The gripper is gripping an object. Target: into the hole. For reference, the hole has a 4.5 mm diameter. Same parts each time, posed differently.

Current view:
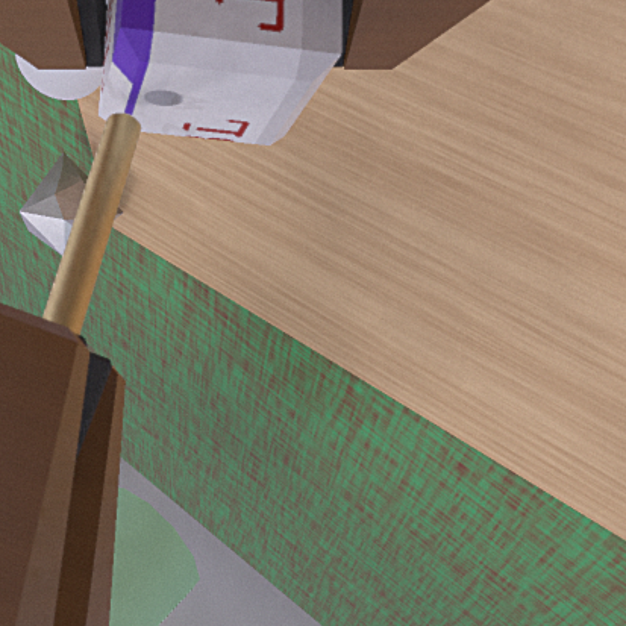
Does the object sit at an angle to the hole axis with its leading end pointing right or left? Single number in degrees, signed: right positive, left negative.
10
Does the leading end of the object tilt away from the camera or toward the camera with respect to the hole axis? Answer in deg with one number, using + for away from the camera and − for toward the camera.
18

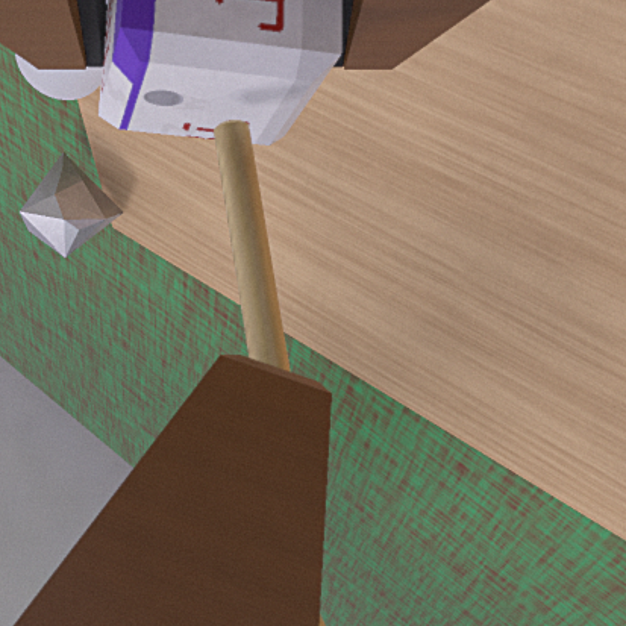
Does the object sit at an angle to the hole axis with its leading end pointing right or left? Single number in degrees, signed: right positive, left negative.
-11
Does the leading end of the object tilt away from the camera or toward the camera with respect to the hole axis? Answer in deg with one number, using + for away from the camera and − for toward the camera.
0

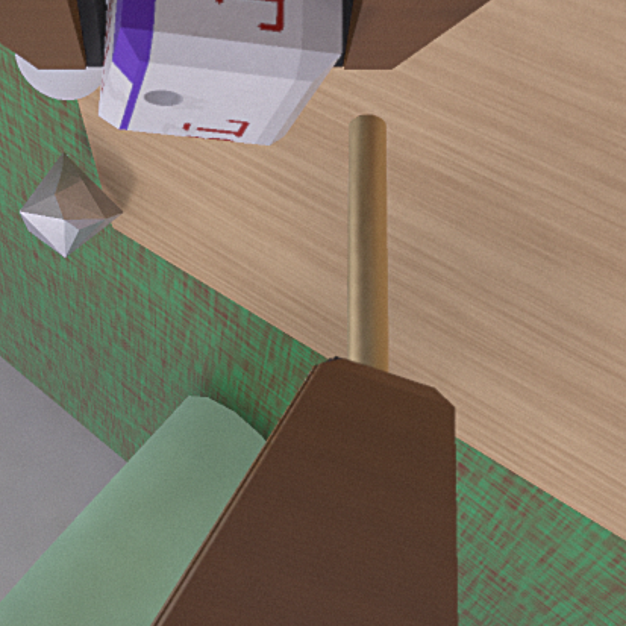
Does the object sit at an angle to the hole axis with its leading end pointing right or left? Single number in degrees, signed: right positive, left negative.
1
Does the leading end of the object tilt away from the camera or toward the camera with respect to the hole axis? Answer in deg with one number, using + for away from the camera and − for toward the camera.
11

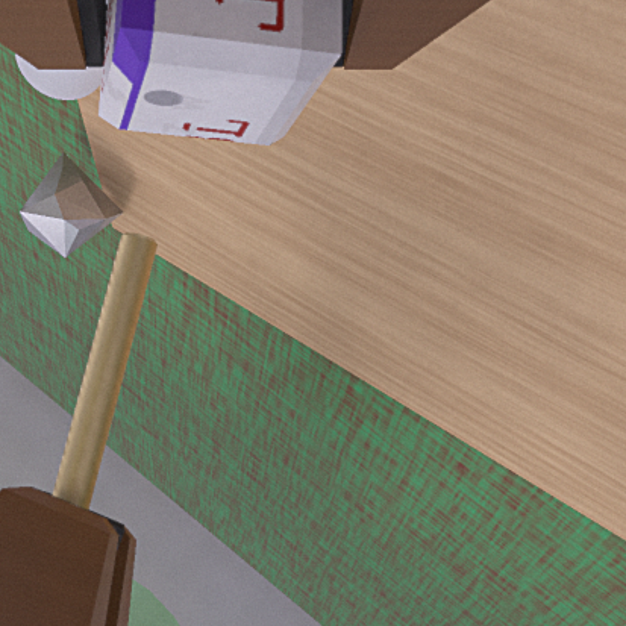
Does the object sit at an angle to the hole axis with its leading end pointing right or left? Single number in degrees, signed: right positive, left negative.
11
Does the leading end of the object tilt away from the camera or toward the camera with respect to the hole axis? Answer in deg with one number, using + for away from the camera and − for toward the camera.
-6

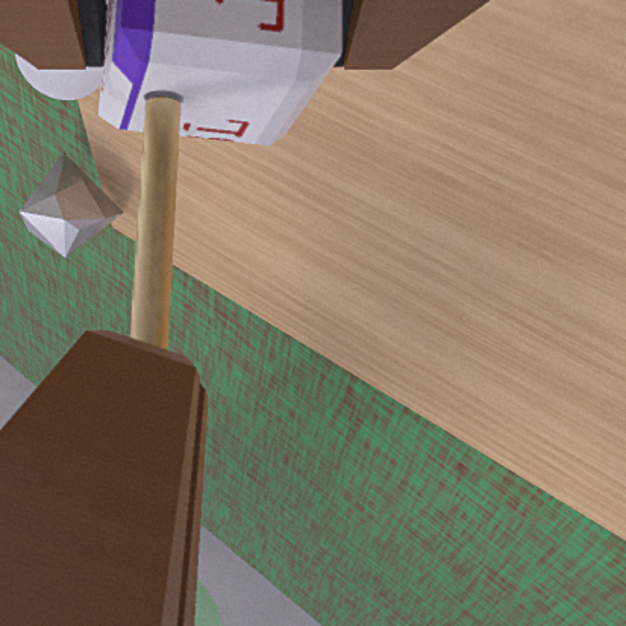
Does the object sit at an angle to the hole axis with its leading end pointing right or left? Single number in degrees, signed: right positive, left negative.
0
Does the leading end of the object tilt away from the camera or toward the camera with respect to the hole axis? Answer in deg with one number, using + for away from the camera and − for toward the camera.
0

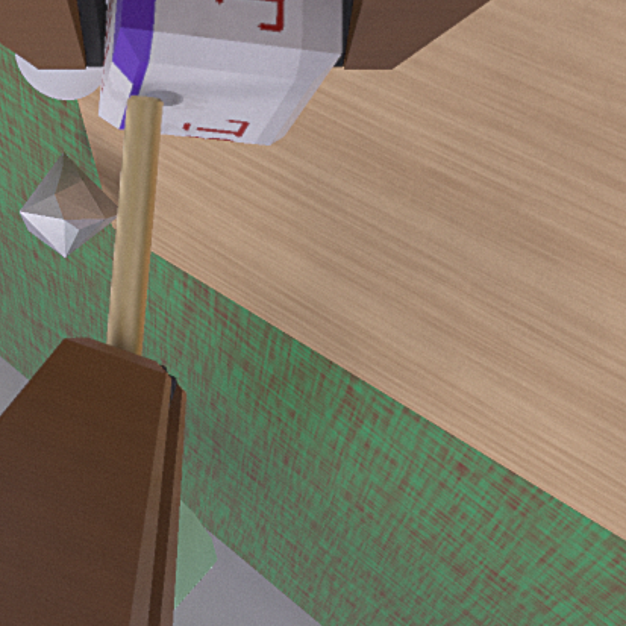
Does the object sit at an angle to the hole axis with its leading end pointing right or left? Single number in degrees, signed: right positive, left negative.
1
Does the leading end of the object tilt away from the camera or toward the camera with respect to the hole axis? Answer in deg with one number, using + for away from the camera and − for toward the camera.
-20

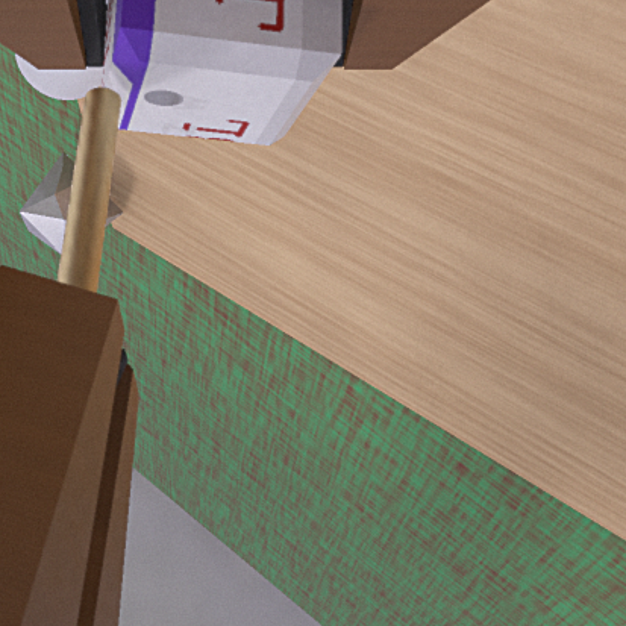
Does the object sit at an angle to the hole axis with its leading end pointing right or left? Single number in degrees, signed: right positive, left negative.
2
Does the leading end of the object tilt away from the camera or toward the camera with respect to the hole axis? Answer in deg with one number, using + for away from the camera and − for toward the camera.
17

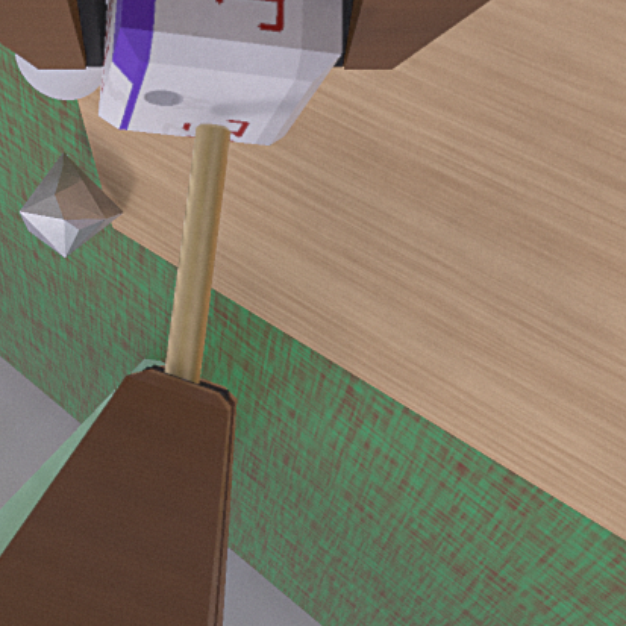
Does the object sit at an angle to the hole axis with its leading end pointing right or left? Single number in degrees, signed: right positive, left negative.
4
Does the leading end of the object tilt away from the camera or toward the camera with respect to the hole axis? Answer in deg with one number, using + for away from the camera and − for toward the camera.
-13
